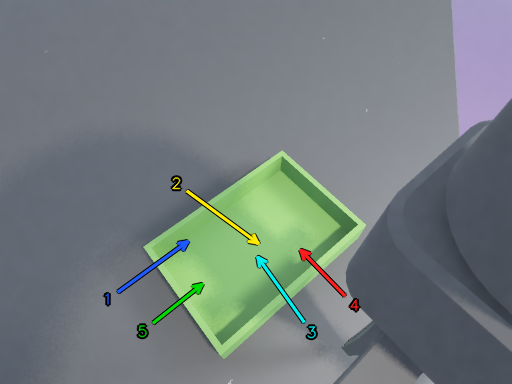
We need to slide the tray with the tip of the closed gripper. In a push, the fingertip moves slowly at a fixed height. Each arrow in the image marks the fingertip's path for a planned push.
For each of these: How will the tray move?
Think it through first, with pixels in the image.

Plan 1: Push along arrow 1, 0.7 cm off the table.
Center of mass: [256, 244]
Path: [118, 291] to [187, 241]
Looking along the push, its line passes 3.5 cm left of the center of mass.
Pushing on the left turns it clockwise.
Answer: It slides, and turns clockwise by about 10° (seen from above).
